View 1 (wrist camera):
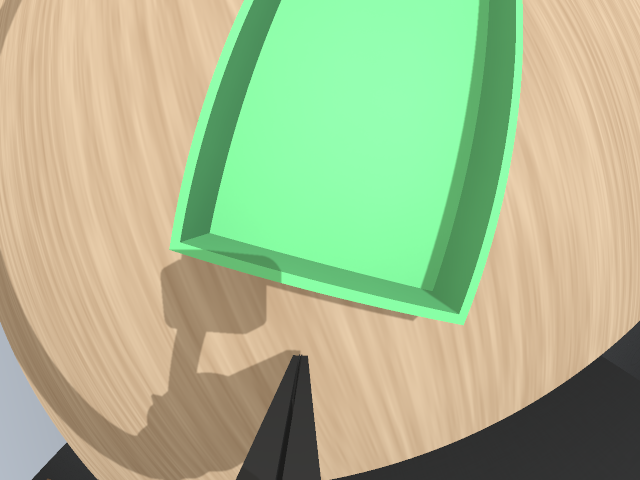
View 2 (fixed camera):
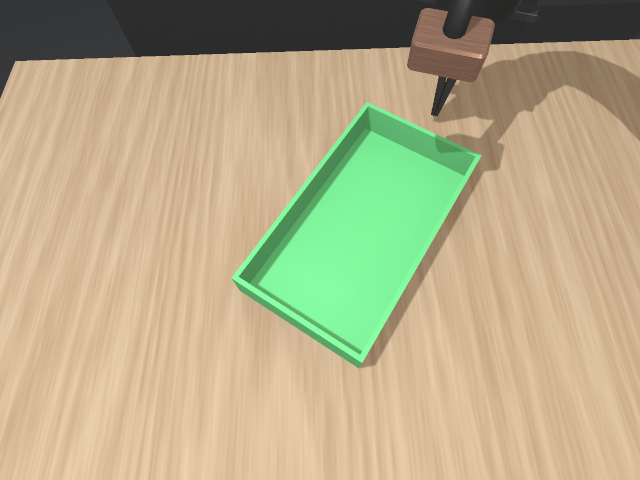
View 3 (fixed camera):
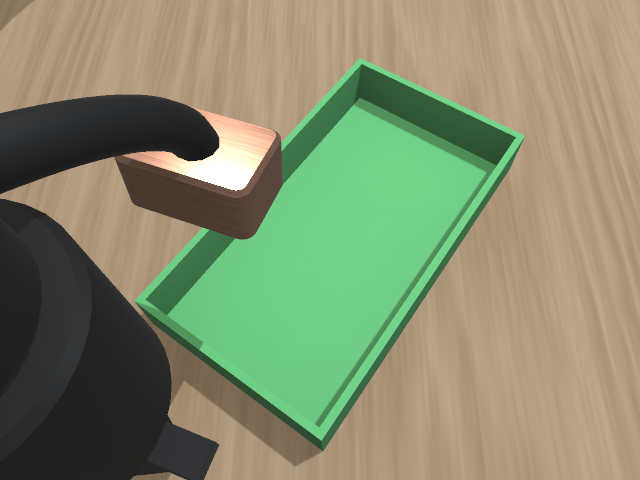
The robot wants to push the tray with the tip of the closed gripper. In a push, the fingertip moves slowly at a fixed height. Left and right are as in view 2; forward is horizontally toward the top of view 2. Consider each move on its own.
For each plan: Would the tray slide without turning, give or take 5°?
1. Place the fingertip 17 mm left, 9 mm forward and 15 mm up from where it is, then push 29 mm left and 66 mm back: Yes
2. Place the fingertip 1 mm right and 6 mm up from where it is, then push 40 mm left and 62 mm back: Yes
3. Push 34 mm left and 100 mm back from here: No
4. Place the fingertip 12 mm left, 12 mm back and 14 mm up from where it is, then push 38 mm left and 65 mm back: Yes
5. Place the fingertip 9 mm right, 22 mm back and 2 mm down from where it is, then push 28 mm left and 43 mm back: Yes
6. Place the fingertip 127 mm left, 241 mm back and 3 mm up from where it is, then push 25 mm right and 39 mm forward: Yes
